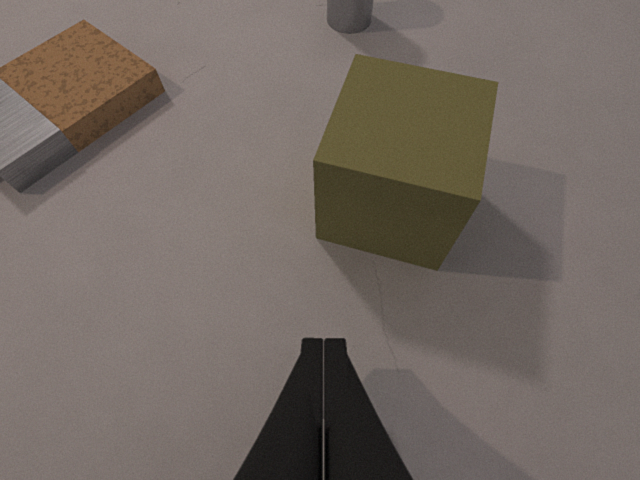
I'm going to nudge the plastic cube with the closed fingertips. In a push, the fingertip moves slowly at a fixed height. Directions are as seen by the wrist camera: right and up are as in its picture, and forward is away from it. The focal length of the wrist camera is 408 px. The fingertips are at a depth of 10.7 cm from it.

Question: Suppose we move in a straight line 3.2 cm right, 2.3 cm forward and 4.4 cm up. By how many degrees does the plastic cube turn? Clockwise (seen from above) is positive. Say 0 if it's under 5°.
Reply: -24

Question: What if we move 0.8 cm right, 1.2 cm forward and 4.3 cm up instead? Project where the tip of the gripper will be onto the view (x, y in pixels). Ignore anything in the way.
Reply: [349, 208]

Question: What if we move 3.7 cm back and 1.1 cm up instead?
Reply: [325, 372]

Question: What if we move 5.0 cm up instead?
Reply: [323, 176]

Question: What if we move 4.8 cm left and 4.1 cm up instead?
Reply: [141, 211]

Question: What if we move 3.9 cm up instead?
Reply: [323, 220]
